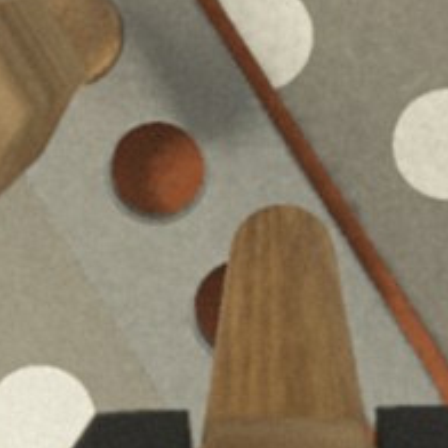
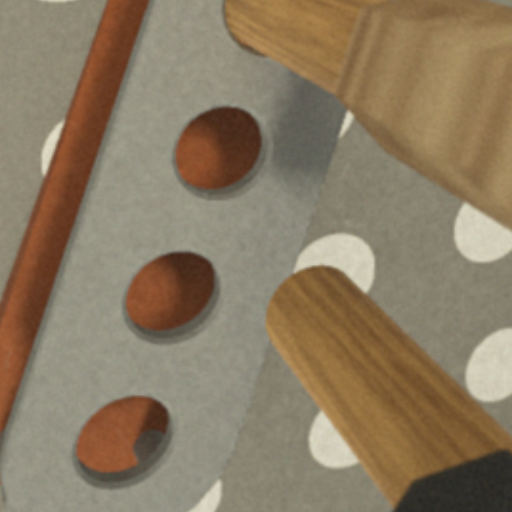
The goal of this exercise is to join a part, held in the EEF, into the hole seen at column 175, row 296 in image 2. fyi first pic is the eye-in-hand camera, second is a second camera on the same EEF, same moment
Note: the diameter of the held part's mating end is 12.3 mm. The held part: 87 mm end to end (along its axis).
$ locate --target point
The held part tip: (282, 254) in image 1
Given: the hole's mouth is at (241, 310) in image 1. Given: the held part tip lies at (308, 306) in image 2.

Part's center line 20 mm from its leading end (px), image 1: (283, 313)
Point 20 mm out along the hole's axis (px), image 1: (237, 369)
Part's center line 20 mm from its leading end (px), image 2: (370, 378)
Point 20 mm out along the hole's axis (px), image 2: (215, 362)
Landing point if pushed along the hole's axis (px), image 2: (264, 256)
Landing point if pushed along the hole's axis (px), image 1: (280, 216)
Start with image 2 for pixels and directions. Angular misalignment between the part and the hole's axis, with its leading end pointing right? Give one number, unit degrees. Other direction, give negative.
0.5
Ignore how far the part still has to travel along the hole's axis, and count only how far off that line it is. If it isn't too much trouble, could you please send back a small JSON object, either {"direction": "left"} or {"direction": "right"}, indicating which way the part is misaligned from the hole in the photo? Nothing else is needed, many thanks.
{"direction": "right"}
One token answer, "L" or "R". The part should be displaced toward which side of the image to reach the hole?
L
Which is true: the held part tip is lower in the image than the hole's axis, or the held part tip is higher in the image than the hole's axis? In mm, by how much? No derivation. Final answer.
2.9 mm higher
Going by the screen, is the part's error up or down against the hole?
The error is up on the screen.
